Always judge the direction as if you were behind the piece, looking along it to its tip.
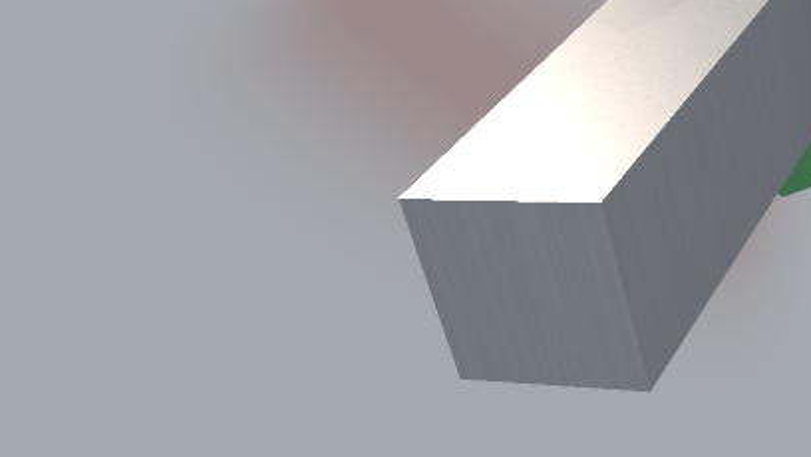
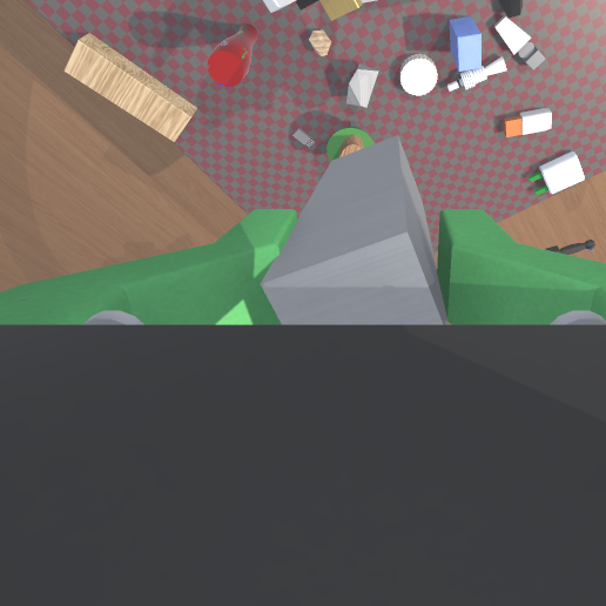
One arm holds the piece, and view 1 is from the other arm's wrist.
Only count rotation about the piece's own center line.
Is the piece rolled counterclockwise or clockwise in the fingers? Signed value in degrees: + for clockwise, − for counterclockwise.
-21
